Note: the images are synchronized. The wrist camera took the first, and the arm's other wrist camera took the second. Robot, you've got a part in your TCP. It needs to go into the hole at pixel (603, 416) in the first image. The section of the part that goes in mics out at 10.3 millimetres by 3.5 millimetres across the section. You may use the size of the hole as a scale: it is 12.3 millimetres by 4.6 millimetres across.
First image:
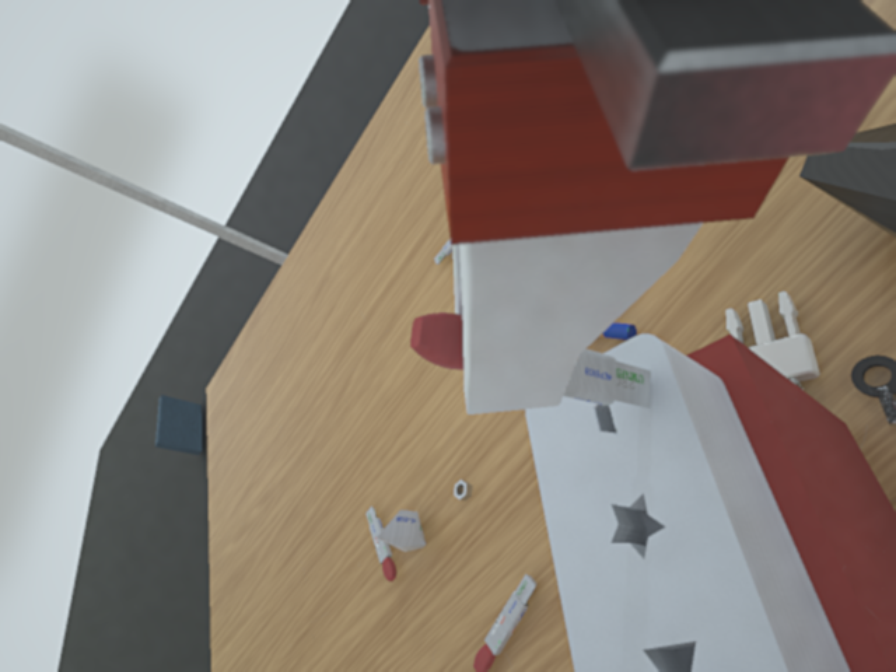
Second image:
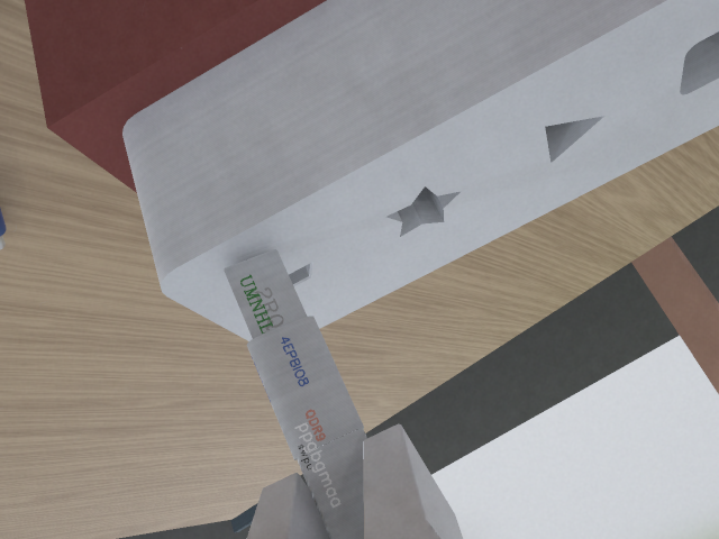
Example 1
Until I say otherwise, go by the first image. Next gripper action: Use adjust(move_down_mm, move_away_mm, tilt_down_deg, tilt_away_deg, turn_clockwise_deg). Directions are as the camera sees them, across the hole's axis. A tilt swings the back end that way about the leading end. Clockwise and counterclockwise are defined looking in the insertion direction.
adjust(11.5, 8.9, -9, -6, -23)
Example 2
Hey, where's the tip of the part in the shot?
[645, 390]
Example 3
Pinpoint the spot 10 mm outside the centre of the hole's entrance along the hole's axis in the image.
[583, 407]
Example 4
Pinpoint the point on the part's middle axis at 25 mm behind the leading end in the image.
[578, 373]
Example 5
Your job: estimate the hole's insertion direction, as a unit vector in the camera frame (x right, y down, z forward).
[0.74, 0.33, 0.59]
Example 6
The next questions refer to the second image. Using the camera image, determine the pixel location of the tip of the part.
[250, 261]
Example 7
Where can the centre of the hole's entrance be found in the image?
[289, 281]
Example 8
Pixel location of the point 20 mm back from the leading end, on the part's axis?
[293, 359]
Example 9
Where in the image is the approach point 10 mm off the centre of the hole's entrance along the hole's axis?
[304, 323]
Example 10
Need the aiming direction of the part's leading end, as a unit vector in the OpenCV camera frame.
[-0.42, -0.86, 0.30]
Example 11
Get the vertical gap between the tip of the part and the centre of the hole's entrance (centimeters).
0.1
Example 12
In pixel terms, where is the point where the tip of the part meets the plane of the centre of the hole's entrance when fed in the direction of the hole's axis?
[249, 258]
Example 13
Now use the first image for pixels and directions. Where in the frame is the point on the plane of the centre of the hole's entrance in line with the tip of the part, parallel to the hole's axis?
[646, 390]
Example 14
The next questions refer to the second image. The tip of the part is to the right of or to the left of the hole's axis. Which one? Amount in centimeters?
0.6 cm left
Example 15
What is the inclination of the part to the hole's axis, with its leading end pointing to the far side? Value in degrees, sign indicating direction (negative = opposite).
-10
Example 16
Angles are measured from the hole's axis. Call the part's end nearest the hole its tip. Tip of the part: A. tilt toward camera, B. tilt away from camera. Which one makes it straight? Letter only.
B
